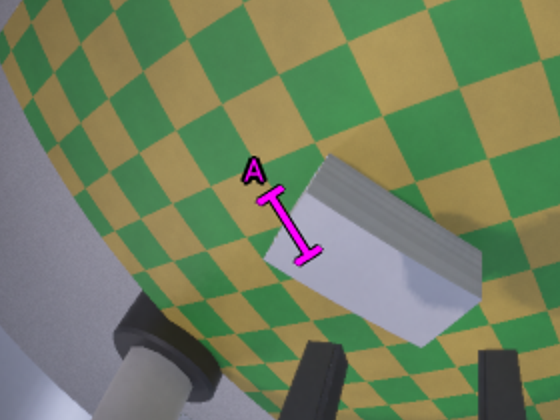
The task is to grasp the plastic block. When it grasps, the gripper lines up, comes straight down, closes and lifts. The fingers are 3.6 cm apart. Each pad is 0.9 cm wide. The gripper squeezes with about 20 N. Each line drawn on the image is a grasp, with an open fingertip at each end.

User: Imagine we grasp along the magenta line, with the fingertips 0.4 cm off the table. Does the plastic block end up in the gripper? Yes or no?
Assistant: No
